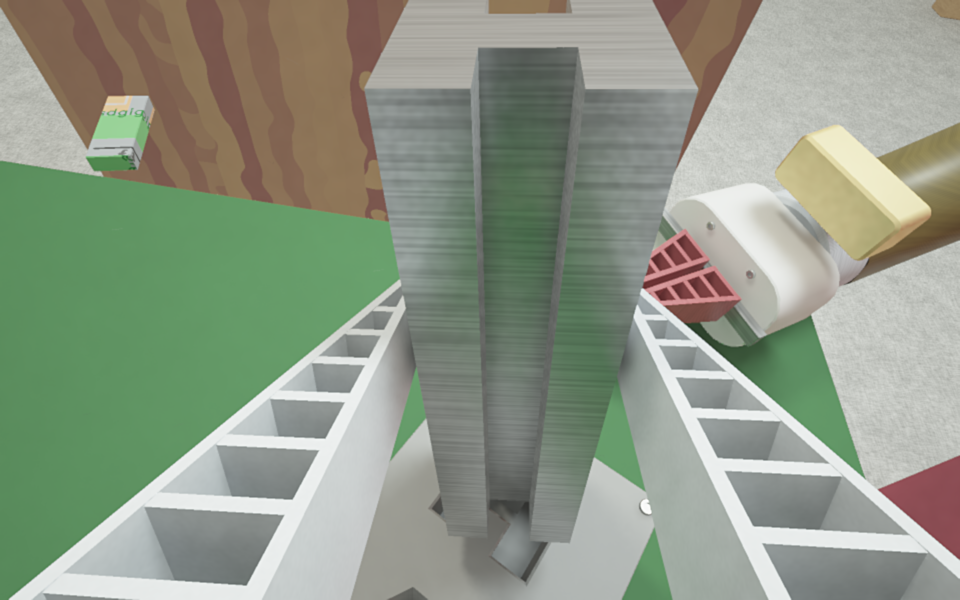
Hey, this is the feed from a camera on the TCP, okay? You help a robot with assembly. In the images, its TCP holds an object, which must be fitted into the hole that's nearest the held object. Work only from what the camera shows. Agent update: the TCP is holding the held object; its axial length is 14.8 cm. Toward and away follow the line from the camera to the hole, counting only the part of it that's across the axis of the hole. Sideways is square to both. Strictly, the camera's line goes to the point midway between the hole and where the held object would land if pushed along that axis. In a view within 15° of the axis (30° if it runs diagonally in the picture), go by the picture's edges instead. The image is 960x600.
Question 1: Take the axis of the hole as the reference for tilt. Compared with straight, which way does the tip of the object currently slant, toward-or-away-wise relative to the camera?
Toward the camera
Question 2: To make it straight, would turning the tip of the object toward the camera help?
No
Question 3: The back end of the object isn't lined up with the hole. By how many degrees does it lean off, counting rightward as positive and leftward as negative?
-10°
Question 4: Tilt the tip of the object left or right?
Left
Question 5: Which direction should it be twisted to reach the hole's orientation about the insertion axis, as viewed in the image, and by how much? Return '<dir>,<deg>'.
clockwise,31
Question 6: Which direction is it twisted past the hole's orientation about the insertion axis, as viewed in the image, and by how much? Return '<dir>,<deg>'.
counterclockwise,31
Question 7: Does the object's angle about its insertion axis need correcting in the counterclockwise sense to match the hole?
No.
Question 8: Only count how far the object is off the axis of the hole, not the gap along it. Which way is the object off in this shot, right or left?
It's off to the left.
